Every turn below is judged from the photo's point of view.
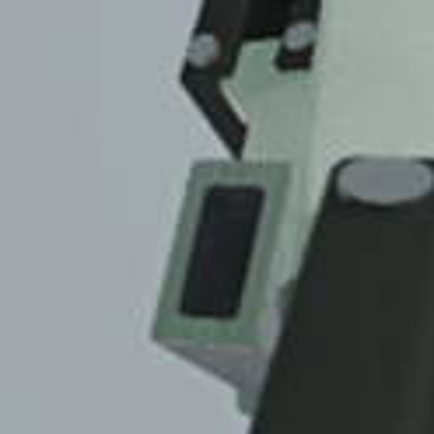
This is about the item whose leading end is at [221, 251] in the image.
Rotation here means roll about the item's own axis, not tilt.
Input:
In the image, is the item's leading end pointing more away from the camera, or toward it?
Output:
toward
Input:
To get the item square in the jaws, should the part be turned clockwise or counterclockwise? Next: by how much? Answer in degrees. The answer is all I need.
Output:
counterclockwise, 8°
